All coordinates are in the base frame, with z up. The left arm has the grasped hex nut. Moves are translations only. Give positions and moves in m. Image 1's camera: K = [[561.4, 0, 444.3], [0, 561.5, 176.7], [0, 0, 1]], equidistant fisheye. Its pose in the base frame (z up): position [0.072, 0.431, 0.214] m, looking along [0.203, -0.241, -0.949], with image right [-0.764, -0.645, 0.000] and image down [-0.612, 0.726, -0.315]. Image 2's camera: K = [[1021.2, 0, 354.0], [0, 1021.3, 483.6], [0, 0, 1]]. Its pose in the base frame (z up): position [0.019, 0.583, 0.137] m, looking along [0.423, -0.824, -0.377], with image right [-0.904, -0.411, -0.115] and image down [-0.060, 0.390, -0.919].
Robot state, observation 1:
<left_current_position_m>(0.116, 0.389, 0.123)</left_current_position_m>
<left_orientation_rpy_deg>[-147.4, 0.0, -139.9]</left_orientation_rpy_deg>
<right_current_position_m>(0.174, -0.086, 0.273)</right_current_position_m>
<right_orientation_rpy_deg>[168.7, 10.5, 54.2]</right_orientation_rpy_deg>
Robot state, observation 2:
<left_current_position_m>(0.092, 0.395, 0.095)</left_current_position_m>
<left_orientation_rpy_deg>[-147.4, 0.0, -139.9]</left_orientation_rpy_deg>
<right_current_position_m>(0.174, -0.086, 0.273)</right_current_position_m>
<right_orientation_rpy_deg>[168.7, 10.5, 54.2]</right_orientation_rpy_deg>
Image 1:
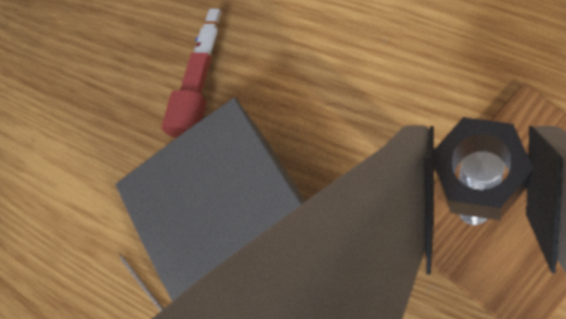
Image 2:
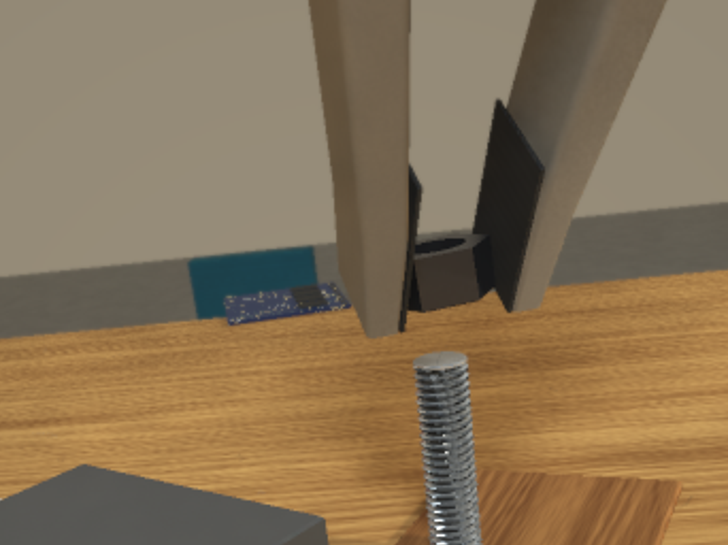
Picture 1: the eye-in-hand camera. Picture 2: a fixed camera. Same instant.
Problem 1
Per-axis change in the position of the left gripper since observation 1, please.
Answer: (-0.024, 0.006, -0.028)
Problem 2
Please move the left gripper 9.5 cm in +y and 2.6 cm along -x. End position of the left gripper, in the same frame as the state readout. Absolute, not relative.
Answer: (0.066, 0.490, 0.095)
